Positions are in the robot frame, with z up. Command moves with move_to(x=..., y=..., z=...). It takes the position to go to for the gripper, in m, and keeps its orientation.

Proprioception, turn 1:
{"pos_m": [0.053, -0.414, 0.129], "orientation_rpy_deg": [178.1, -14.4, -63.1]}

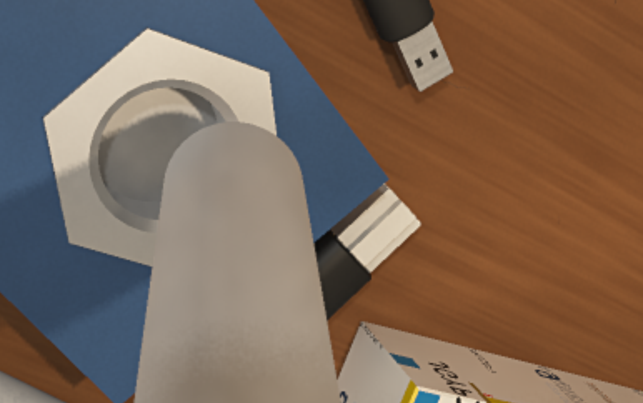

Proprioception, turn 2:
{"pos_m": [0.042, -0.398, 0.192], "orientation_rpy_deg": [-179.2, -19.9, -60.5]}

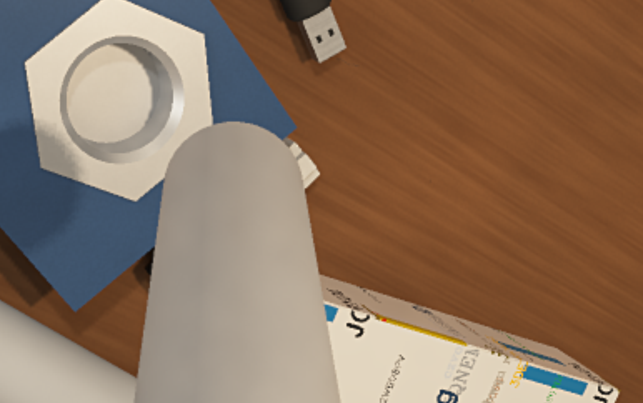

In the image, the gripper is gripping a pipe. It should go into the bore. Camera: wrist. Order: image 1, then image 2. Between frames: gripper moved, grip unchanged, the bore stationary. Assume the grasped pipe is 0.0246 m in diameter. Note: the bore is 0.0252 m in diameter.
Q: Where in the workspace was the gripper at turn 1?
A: [0.053, -0.414, 0.129]

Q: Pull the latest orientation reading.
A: [-179.2, -19.9, -60.5]

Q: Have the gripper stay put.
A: move_to(x=0.042, y=-0.398, z=0.192)
